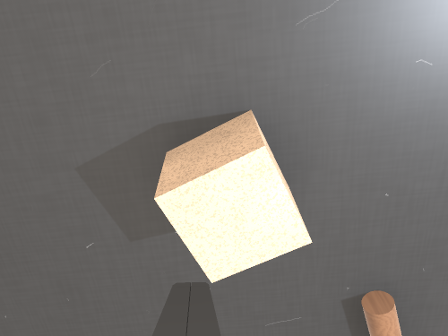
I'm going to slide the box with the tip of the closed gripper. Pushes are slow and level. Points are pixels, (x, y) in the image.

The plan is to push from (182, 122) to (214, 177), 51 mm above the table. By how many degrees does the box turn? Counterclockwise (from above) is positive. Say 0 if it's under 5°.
0
